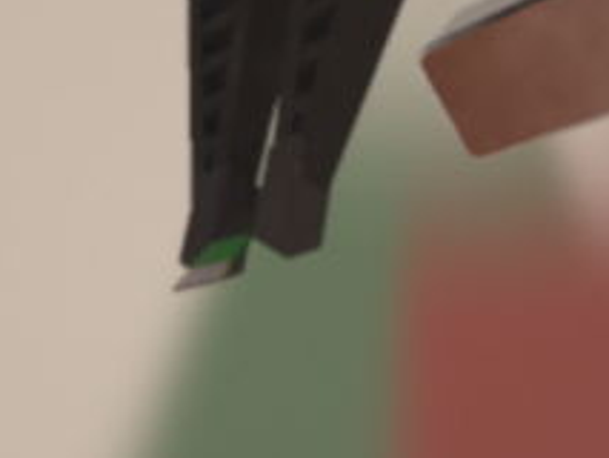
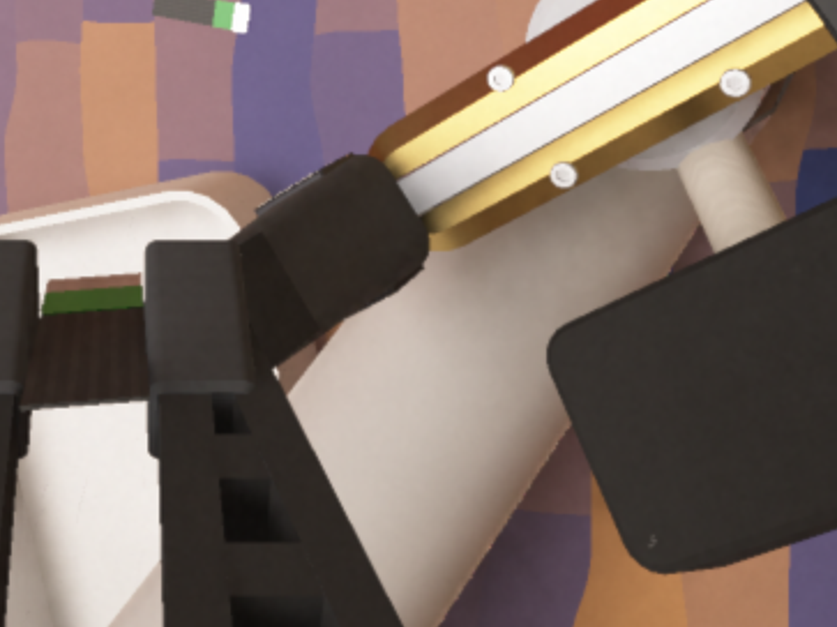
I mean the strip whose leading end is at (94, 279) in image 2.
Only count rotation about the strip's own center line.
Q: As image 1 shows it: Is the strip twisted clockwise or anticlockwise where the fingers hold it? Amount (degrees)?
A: clockwise, 5°
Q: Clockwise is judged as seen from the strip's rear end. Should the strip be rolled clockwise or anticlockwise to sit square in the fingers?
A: clockwise
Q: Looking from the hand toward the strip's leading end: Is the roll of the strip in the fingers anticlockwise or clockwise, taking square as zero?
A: anticlockwise
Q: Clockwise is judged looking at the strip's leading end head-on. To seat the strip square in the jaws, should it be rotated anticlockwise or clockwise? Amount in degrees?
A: anticlockwise, 5°
